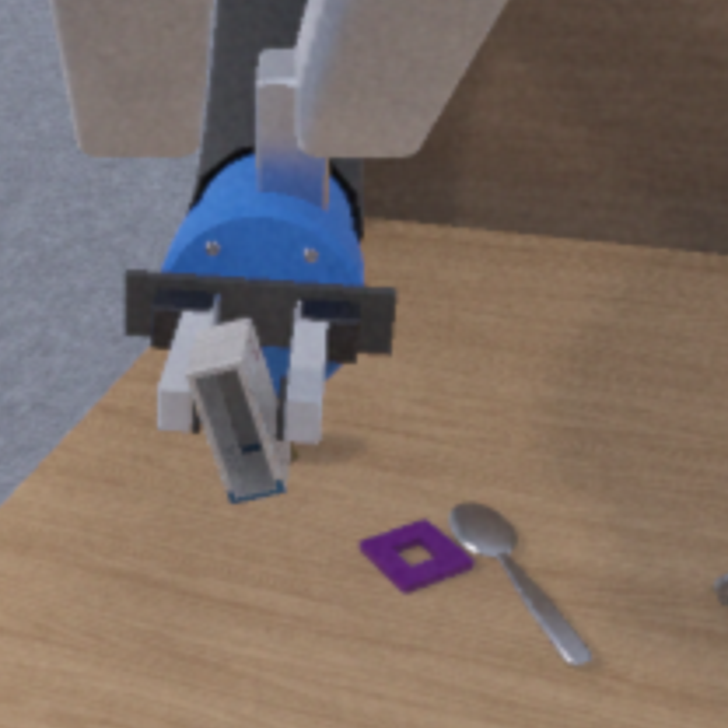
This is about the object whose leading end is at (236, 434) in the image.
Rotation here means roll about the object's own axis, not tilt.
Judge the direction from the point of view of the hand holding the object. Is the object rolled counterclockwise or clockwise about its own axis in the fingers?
clockwise
